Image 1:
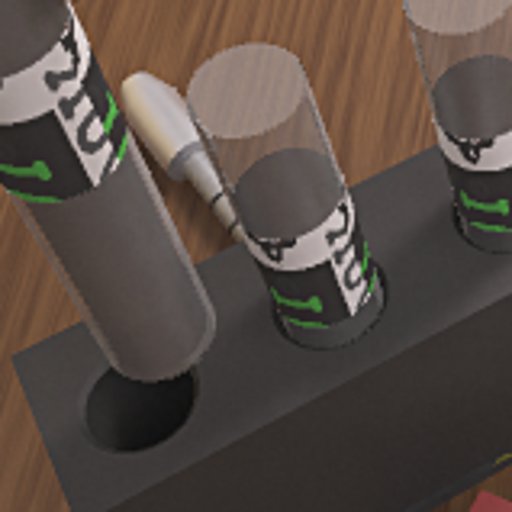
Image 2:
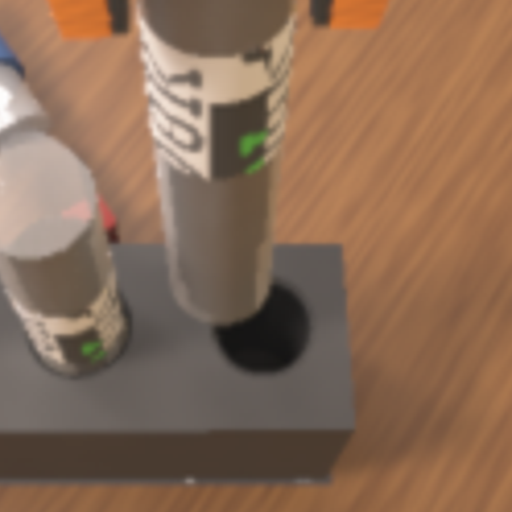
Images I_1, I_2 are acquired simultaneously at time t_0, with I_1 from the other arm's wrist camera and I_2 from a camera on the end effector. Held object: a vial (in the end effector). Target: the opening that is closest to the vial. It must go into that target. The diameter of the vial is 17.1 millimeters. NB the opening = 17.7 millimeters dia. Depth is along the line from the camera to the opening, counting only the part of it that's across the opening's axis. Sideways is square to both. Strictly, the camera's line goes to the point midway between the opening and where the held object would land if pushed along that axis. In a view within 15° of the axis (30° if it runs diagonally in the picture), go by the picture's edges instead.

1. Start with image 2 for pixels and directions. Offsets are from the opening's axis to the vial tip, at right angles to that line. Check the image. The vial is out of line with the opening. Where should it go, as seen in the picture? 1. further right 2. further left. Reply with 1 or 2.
1

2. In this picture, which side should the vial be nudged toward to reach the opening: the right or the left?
It should be nudged toward the right.

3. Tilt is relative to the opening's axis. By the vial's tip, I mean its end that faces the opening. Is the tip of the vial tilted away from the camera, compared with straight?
No

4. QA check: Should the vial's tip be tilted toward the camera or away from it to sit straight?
The tip should be tilted 2.8° away from the camera.

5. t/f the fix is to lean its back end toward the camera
true

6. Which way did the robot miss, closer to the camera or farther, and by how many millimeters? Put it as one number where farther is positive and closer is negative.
+2 mm
